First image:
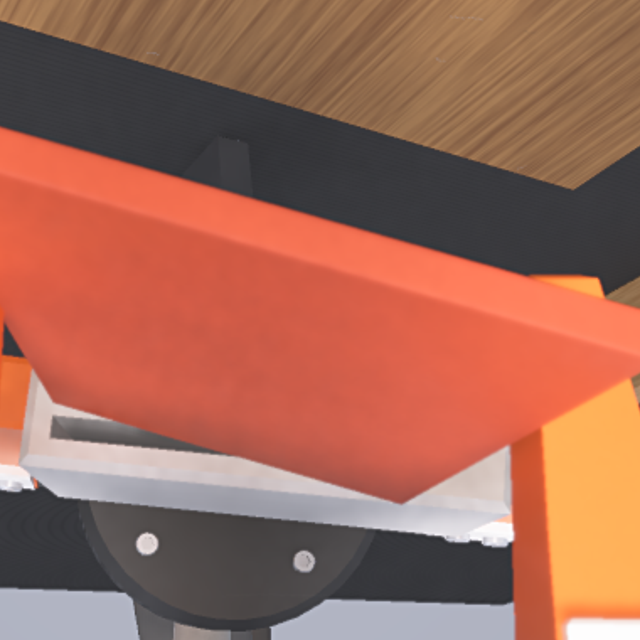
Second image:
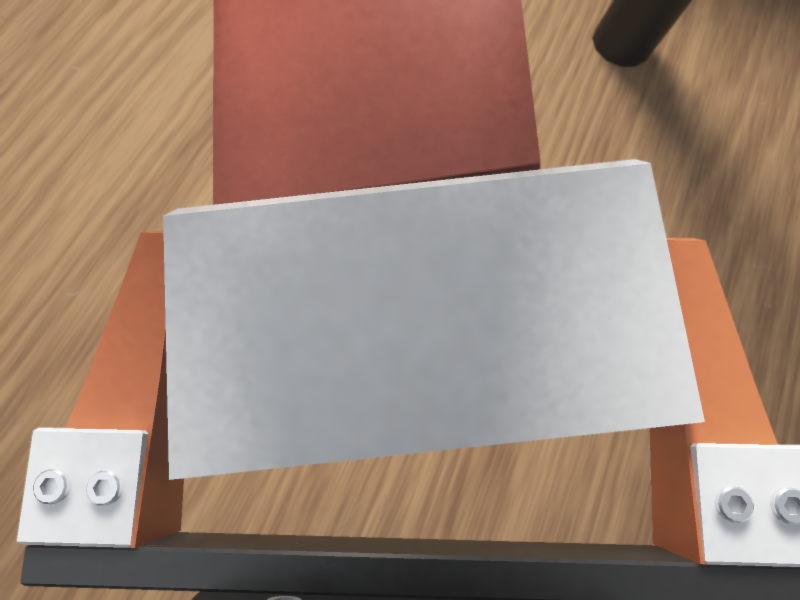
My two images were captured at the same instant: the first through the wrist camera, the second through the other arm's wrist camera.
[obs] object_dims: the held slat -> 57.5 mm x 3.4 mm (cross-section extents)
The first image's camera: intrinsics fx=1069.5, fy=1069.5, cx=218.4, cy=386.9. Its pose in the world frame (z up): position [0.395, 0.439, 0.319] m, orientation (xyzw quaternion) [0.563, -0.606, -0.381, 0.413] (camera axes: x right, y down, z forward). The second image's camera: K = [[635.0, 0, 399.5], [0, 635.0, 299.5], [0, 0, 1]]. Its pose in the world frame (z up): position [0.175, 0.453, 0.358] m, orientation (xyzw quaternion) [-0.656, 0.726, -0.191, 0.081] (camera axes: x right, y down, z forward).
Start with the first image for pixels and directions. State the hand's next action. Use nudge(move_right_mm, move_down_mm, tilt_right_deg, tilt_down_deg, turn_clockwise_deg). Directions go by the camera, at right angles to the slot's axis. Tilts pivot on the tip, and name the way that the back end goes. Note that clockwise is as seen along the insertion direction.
nudge(0.0, -0.1, -2, 0, -10)
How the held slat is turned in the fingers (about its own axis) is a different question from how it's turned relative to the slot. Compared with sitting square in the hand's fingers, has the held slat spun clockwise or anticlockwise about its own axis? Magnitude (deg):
15° clockwise
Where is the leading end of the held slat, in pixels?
[229, 443]
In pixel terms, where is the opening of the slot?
[229, 444]
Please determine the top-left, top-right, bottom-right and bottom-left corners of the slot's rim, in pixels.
[52, 415], [411, 450], [409, 474], [49, 438]
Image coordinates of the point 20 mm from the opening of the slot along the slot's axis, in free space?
[229, 420]
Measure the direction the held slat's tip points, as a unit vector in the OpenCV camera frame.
[-0.03, 0.22, 0.98]
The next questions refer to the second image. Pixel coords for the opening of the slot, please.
[371, 198]
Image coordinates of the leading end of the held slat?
[371, 191]
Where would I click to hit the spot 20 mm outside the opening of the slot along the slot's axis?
[361, 94]
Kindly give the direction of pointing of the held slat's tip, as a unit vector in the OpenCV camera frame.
[0.06, 0.97, -0.22]
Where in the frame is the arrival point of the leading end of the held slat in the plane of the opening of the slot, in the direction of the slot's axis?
[371, 198]
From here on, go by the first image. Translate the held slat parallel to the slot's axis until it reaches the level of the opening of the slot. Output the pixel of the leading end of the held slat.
[229, 445]
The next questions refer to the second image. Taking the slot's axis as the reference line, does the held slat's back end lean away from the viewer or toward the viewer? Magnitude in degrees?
0°
